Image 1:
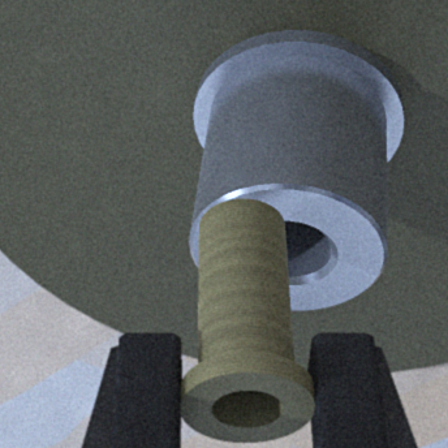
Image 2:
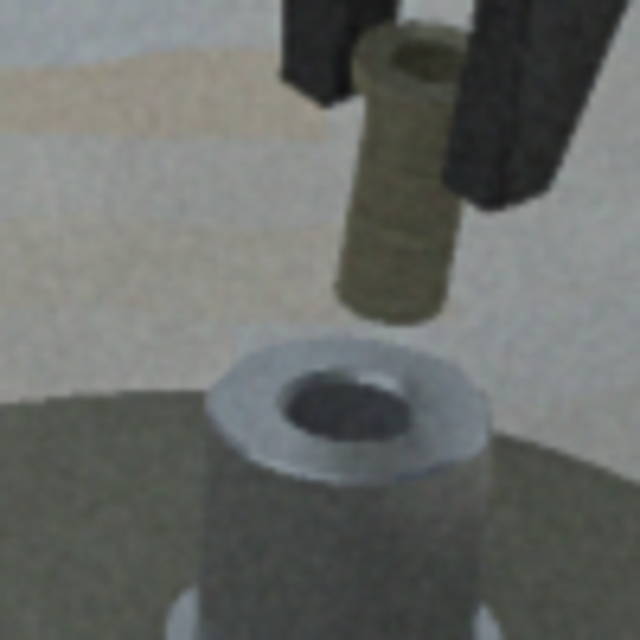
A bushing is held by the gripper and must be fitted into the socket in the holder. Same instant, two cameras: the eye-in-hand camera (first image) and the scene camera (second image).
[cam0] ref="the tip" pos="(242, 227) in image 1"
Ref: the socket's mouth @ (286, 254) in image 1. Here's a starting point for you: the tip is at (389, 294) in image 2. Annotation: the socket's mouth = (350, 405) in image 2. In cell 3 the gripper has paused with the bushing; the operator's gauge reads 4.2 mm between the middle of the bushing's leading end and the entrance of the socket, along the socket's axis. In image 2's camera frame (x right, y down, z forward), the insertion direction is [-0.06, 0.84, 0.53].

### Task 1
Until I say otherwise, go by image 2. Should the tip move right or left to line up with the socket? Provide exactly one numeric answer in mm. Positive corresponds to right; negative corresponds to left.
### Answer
-2.3

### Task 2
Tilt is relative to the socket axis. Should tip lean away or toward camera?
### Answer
toward

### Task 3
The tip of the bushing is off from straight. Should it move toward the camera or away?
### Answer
toward

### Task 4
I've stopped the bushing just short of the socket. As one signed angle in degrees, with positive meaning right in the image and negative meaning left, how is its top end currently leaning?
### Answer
5°

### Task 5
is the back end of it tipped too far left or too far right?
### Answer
right

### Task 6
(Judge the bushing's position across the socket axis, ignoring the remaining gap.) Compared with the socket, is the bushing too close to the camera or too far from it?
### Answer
Too far

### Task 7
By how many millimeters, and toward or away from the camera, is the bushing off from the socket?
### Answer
9.6 mm away from the camera.
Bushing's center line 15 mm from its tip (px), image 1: (245, 356)
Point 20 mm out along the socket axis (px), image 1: (273, 419)
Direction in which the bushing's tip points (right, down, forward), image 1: [0.00, -0.74, 0.67]
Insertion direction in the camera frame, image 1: [0.11, -0.75, 0.65]
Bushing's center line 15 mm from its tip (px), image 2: (421, 124)
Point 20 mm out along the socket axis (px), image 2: (366, 164)
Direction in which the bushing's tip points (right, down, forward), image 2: [-0.15, 0.80, 0.59]
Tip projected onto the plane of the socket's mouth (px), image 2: (386, 344)
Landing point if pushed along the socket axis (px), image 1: (245, 196)
